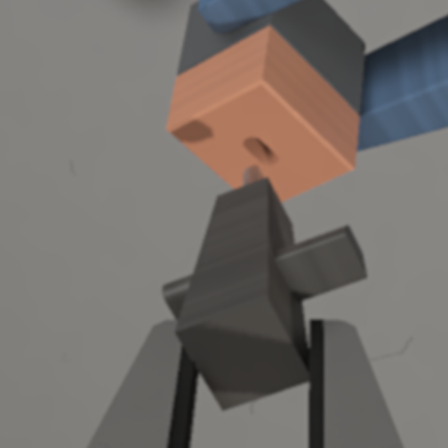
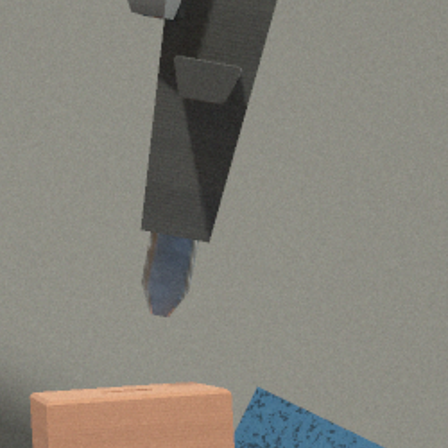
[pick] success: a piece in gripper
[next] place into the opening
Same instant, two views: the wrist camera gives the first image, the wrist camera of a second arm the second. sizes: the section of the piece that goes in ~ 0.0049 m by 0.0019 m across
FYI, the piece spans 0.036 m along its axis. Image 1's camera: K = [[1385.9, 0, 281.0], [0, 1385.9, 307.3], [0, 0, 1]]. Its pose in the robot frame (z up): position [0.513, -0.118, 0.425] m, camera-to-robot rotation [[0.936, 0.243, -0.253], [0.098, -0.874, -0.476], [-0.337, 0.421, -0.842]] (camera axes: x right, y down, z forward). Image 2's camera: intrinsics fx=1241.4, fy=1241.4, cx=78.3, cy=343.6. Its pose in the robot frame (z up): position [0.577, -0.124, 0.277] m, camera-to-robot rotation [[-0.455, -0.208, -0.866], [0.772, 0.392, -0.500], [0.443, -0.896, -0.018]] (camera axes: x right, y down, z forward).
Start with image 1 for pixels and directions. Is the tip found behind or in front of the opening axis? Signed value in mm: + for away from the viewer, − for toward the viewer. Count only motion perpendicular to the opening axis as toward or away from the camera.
-4.8

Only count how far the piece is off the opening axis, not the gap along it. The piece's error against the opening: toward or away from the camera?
Toward

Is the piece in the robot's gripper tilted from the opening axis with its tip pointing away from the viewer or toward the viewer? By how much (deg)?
Away, 18°

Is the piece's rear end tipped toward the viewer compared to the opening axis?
Yes

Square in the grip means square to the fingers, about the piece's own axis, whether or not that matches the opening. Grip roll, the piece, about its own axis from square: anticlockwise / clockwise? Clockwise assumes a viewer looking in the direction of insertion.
Anticlockwise

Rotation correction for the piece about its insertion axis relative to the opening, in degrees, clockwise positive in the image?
-13

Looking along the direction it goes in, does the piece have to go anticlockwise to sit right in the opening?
Yes

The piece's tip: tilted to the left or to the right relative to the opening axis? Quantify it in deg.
Left, 2°

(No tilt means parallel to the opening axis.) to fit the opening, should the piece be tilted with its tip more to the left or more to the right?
right
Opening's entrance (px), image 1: (260, 151)
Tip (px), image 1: (257, 171)
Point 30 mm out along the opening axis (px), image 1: (233, 347)
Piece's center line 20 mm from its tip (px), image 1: (251, 265)
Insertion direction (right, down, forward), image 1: [0.09, -0.80, 0.60]
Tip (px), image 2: (159, 315)
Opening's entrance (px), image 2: (125, 390)
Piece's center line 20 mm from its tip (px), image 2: (197, 118)
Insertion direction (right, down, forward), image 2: [0.06, 1.00, 0.03]
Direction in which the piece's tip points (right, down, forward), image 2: [-0.17, 0.96, 0.24]
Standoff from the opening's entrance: 7.7 mm
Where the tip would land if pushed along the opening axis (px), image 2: (164, 390)
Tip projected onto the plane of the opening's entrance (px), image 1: (264, 125)
